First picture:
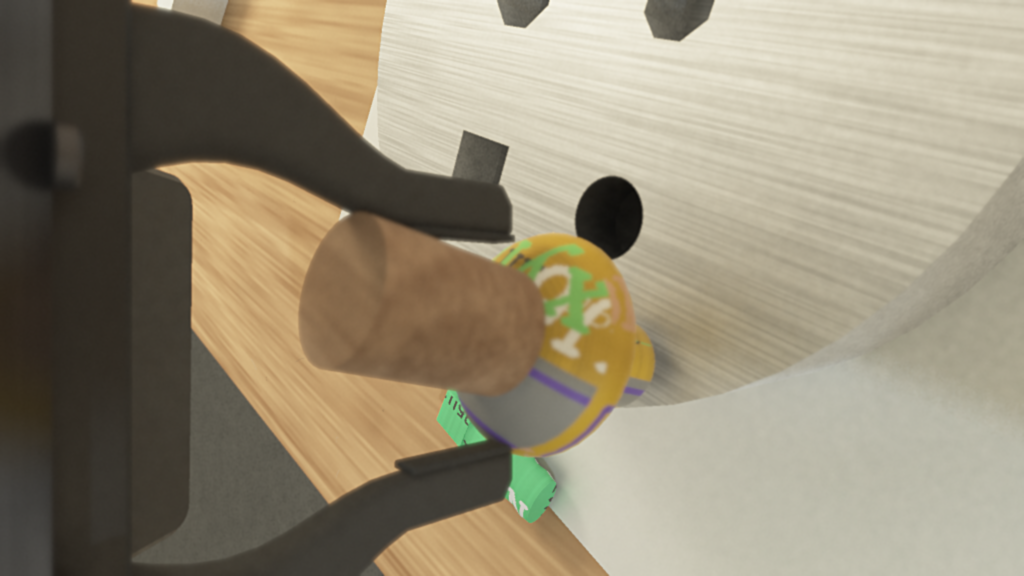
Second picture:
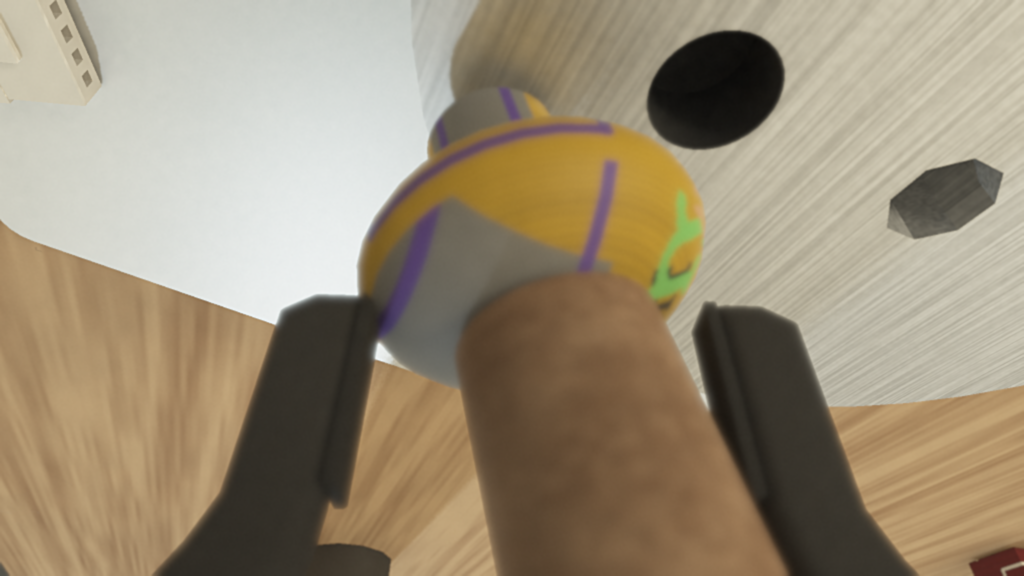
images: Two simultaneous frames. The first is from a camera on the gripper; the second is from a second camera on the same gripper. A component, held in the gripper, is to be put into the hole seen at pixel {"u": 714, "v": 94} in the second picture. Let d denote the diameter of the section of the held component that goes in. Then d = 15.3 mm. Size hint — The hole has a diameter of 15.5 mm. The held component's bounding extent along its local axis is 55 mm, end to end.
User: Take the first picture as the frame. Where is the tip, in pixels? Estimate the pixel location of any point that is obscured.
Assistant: [617, 363]

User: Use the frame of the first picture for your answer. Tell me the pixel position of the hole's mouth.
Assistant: [607, 218]

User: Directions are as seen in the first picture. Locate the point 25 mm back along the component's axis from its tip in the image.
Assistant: [519, 337]

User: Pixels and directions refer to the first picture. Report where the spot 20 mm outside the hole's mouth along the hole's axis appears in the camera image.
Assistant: [531, 207]

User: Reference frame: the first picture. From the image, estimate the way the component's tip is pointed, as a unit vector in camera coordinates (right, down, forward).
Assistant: [0.70, 0.23, 0.68]

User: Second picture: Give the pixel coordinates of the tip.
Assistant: [490, 142]

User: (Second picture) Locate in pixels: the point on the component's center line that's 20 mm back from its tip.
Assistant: [531, 264]

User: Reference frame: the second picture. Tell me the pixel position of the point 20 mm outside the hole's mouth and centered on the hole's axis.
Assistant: [756, 209]

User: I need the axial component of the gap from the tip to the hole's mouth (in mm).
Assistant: 3.7

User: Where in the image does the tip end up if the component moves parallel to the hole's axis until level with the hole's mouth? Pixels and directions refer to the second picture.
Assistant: [491, 124]

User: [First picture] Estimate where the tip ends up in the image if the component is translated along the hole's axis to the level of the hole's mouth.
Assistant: [630, 362]

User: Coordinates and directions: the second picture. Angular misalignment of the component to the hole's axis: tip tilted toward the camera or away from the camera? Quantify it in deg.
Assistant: 4 degrees toward

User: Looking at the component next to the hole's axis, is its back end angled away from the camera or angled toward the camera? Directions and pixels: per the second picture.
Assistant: Away

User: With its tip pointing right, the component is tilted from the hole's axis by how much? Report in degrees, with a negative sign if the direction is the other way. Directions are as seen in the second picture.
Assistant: -13

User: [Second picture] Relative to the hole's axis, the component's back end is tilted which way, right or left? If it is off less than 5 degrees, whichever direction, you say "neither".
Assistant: Right

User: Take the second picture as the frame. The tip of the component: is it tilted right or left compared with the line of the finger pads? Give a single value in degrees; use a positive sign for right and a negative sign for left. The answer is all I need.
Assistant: -13

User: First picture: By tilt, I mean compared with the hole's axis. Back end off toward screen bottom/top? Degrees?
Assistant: Toward screen top, 13°

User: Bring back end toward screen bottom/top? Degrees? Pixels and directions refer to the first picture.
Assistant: Toward screen bottom, 13°
